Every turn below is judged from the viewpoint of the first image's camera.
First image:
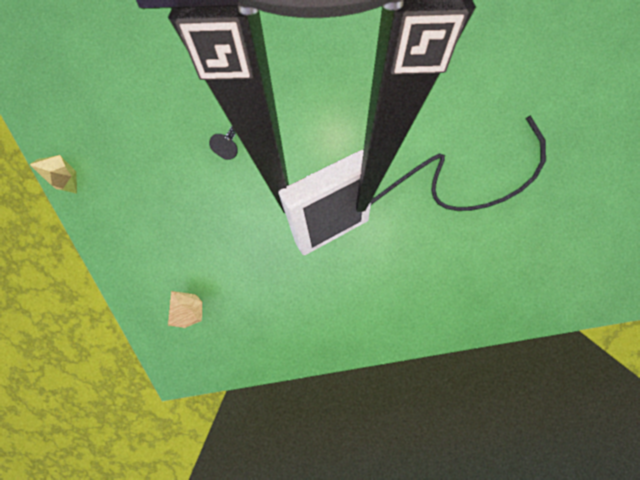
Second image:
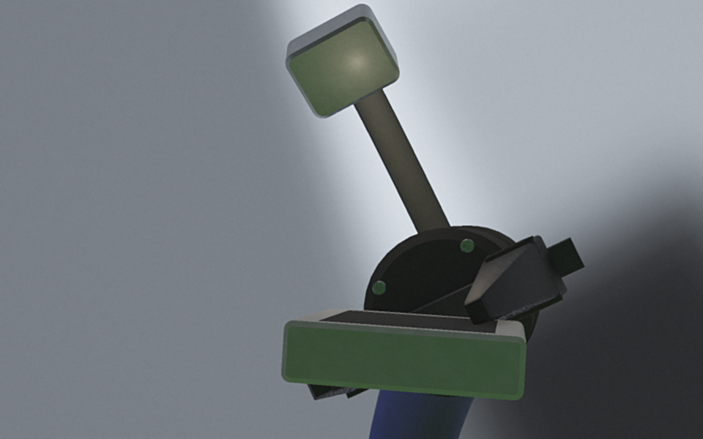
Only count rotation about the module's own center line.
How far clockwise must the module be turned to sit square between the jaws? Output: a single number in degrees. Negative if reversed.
+29
